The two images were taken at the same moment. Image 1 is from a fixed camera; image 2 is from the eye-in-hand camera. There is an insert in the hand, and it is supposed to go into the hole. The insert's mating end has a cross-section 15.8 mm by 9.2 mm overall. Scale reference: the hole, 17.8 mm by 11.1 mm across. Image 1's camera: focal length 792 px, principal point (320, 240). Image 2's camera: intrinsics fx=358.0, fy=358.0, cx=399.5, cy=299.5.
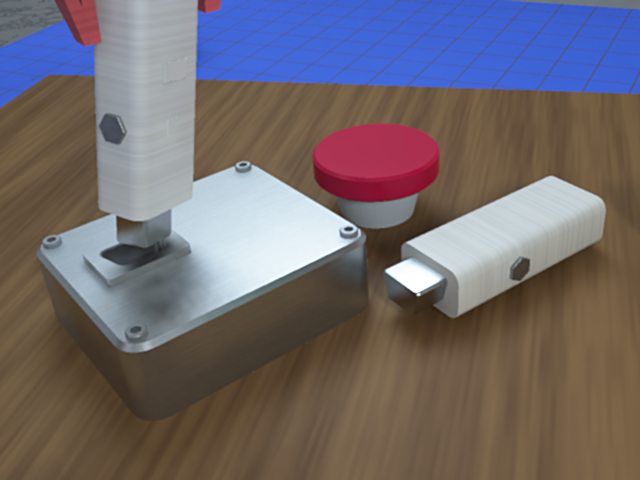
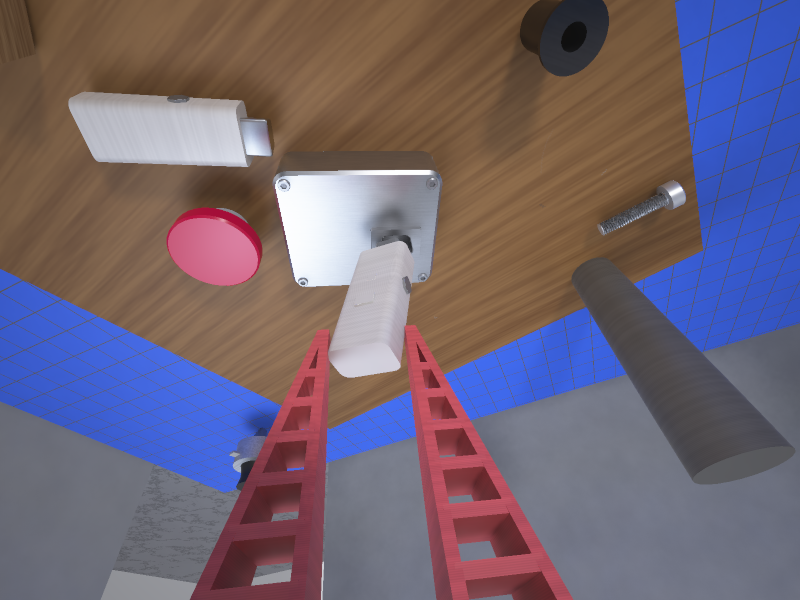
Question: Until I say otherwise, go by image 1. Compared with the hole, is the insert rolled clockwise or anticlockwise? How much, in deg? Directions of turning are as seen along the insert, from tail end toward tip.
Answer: 25° anticlockwise
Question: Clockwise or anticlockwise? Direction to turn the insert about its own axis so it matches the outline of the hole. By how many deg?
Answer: 25° clockwise
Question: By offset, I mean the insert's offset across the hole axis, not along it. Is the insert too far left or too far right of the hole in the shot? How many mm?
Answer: Right, 4 mm
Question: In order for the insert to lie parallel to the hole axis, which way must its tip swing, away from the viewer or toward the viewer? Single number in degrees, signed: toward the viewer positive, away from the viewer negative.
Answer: -4
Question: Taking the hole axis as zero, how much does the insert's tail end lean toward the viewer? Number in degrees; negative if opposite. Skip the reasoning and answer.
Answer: -4
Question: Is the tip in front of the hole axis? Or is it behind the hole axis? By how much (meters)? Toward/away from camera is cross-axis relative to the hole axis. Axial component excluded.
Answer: 0.000 m
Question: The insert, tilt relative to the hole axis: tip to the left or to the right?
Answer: left
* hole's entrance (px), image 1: (135, 248)
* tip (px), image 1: (146, 236)
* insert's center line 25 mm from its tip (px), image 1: (146, 152)
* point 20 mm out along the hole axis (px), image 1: (121, 185)
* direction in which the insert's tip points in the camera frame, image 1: [-0.09, 0.90, 0.42]
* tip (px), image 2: (389, 246)
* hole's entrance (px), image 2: (396, 245)
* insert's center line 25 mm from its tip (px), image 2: (382, 278)
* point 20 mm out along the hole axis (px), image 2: (399, 269)
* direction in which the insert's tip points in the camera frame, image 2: [0.11, -0.68, 0.73]
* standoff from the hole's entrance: 0.003 m
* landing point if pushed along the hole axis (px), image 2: (389, 243)
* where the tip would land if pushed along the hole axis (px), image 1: (148, 245)
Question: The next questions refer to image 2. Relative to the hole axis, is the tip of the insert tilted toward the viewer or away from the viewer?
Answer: away
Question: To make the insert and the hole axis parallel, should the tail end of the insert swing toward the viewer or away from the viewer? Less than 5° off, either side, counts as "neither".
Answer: neither
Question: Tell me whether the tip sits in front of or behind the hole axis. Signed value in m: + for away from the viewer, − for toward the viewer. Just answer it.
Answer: -0.002
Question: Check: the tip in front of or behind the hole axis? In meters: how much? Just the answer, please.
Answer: 0.002 m in front
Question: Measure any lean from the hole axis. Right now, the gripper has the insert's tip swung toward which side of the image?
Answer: Right
